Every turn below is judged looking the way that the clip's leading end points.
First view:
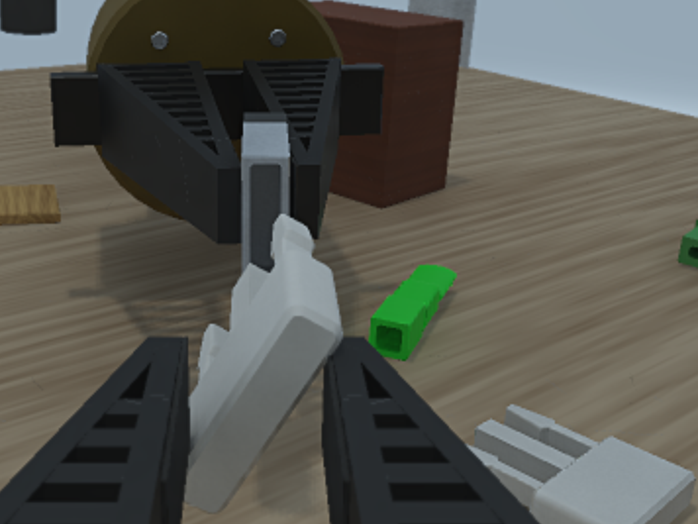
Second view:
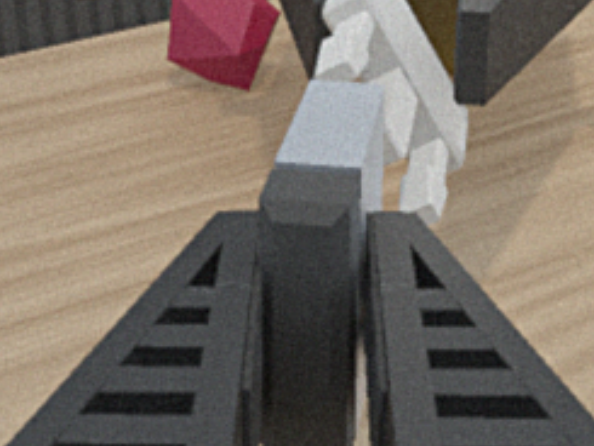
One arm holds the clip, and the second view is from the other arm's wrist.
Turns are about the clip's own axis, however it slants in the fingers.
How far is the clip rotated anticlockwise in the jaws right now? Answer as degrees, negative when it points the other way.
-30
